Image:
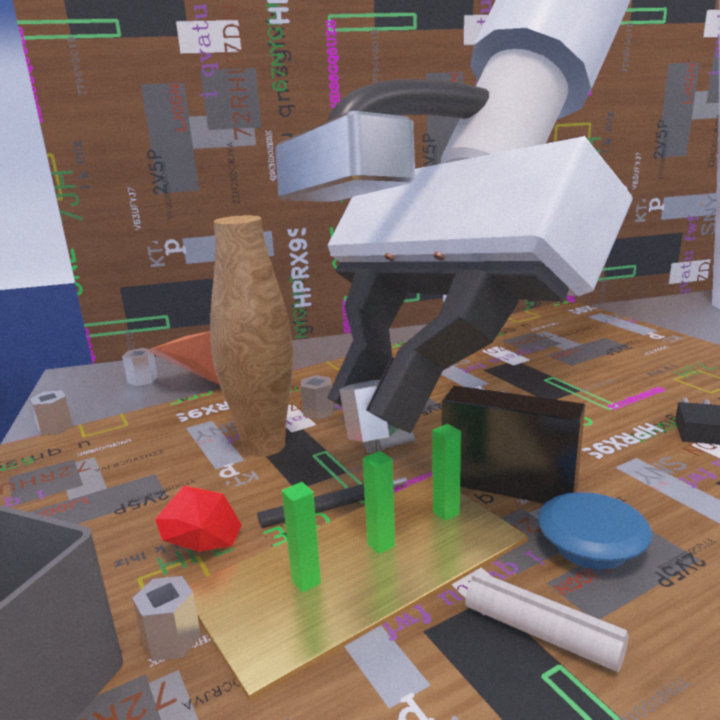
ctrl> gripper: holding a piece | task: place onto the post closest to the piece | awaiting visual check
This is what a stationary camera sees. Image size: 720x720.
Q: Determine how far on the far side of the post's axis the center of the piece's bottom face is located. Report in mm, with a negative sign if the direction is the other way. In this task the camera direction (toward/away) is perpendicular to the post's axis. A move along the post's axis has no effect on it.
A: +5.2

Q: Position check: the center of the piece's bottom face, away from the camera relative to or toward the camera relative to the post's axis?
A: away

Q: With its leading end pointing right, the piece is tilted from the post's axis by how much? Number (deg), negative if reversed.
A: +7

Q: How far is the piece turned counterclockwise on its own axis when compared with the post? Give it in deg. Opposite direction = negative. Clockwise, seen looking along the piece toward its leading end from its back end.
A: -27

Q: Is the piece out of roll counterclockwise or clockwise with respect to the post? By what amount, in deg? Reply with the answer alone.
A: clockwise, 27 deg

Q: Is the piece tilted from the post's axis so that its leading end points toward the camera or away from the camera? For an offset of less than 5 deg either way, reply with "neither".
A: toward

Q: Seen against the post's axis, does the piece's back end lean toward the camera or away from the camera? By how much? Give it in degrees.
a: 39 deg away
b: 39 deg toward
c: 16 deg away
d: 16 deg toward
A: c
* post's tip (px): [377, 458]
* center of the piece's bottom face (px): [373, 435]
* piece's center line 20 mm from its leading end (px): [365, 389]
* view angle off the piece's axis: 77 deg
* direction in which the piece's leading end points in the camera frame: [0.16, 0.98, 0.11]
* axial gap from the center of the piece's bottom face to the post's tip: 8.6 mm
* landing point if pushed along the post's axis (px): [374, 452]
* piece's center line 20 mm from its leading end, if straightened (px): [371, 392]
